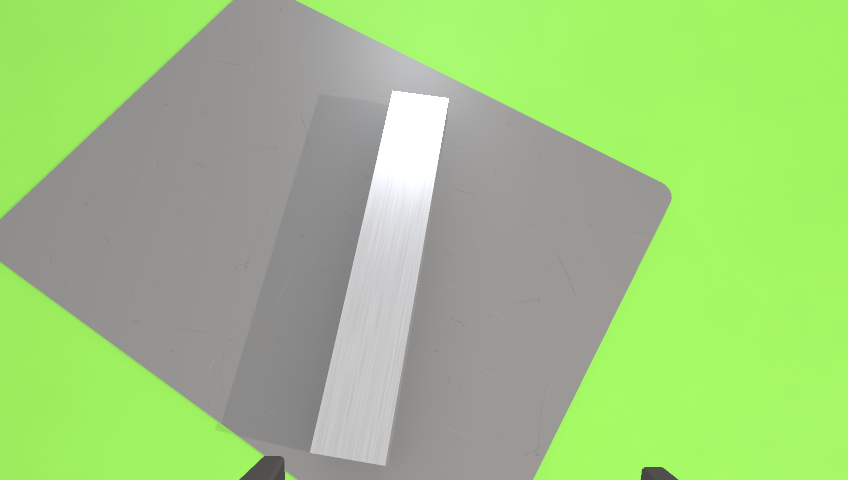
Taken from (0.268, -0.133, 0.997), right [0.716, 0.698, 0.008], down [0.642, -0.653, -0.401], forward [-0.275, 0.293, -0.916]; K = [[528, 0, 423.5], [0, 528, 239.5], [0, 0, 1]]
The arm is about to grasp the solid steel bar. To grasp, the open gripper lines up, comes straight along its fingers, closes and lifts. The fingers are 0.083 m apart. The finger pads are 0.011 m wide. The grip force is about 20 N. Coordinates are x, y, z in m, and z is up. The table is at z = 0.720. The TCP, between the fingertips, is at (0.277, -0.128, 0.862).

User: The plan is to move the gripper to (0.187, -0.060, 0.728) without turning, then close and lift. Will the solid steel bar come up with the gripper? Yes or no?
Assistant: Yes

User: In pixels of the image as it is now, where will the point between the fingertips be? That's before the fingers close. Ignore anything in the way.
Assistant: (407, 253)
